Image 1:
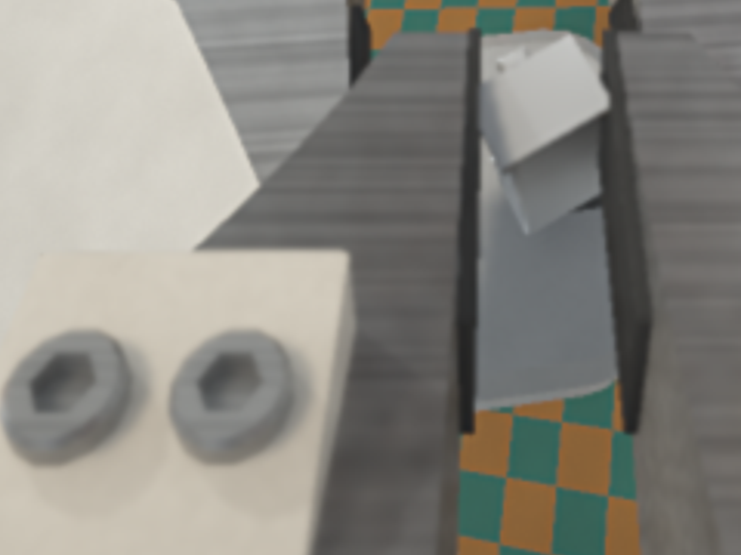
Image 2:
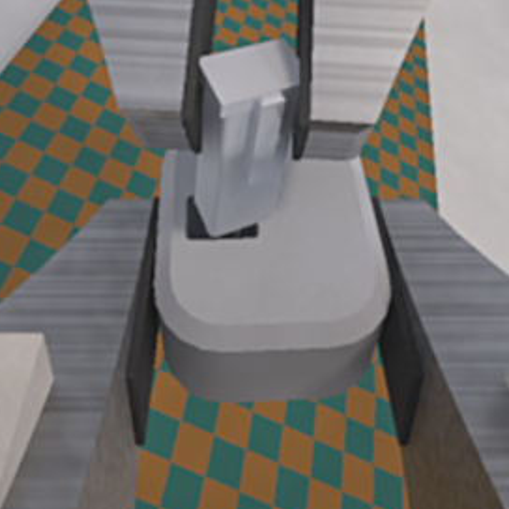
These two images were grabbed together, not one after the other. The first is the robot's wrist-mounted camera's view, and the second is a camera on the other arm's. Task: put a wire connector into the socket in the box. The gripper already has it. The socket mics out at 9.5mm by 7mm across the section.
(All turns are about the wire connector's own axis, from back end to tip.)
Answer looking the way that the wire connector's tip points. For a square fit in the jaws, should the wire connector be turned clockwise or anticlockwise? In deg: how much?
28.2° clockwise

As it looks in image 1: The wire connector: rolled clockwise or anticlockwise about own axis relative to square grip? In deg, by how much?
28.2° anticlockwise

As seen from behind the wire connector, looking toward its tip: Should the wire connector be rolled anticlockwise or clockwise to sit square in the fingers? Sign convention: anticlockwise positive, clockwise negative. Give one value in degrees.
-28.2
